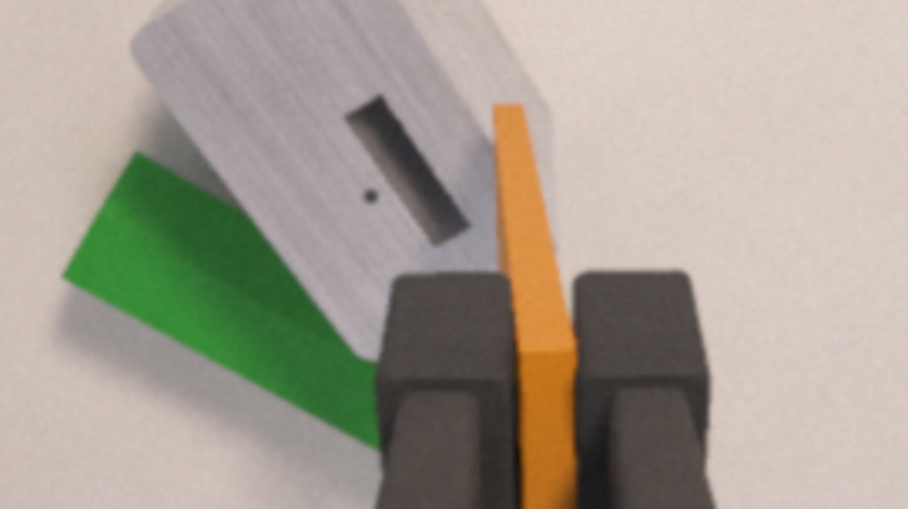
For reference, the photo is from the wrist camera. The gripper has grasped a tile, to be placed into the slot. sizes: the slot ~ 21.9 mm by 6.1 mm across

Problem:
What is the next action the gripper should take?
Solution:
Swing the tile's tail end 9 degrees away from the camera, pivoting on its tip. Roll it 30 degrees counterclockwise, as seen from its tail end. Shift the tile 13.1 mm left and 4.2 mm away from the camera. Then guide it straight in.
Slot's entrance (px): [408, 173]
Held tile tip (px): [509, 180]
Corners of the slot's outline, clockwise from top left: [342, 117], [381, 94], [472, 227], [434, 249]
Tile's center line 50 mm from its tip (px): [526, 305]
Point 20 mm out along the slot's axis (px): [396, 235]
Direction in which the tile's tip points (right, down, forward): [-0.06, -0.36, 0.93]
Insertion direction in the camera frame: [-0.01, -0.49, 0.87]
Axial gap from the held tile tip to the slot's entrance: 8.0 mm
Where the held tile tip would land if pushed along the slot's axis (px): [510, 157]
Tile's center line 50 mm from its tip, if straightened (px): [502, 374]
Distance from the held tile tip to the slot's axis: 13.7 mm
